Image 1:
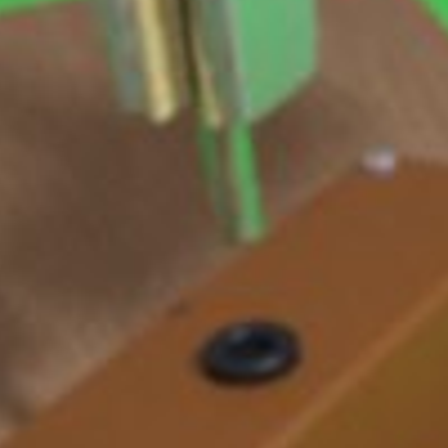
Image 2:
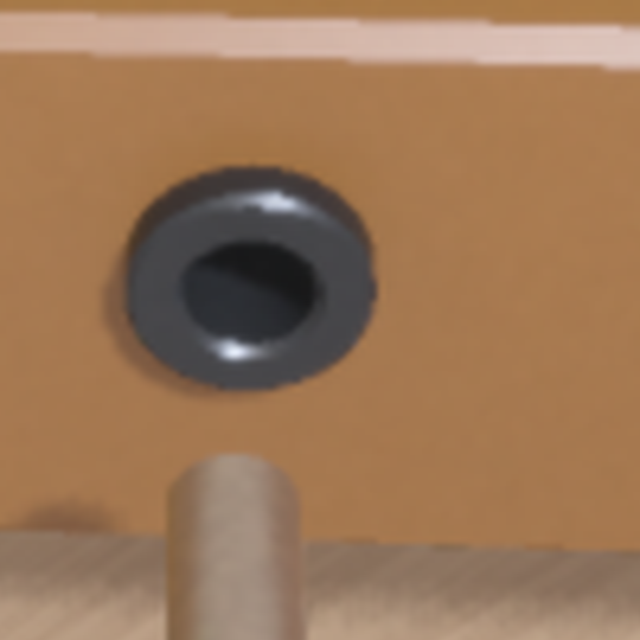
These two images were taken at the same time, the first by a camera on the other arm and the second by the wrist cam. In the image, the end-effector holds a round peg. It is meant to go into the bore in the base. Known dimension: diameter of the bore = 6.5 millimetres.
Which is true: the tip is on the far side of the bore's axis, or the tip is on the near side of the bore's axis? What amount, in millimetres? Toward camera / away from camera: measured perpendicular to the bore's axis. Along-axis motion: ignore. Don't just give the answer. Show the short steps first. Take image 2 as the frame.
Image 2: tip at [232, 493], bore at [249, 300]
Image 1: tip at [238, 239], bore at [249, 343]
Let g be the gap along the axis, d the offset away from image 2's camera, and s the offset to the right in image 2
s ≈ -1.1 mm
In image 2 it looks 8.8 mm out along the axis: 0.62 g + 0.78 d = 8.8
In image 1 it looks 12.8 mm out along the axis: 0.88 g + 0.26 d - 0.4 s = 12.8
Solving: g = 14.0 mm, d = 0.2 mm
Answer: far side, 0.2 mm

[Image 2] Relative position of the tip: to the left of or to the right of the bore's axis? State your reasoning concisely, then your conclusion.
Tip at [232, 493], bore at [249, 300]
Gap along the axis ≈ 14.1 mm
Pushed straight in, it lands at [227, 301]
Its miss has a component of 22.6 px left
Scale that way ≈ 20.38 px/mm
Offset = 22.6 / 20.38 = 1.1 mm
Answer: left

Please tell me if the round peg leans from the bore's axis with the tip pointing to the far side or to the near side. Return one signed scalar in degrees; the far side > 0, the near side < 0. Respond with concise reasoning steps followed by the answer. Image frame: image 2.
If it were straight, the round peg would be seen about 42° from end-on
It's seen about 42° from end-on
Its rear end leans 42 - 42 = 0°
Answer: 0
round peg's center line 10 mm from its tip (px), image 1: [228, 165]
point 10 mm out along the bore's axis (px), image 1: [238, 272]
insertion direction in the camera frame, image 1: [0.08, 0.91, 0.41]
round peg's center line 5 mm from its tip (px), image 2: [234, 569]
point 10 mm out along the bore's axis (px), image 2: [254, 434]
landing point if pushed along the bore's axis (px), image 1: [253, 339]

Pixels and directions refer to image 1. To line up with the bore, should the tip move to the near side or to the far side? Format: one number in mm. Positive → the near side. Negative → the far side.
+0.9

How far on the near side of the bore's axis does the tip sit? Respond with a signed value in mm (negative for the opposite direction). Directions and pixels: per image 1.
-0.9

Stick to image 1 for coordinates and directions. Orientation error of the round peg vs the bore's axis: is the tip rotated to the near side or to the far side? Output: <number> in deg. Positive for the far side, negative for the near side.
0
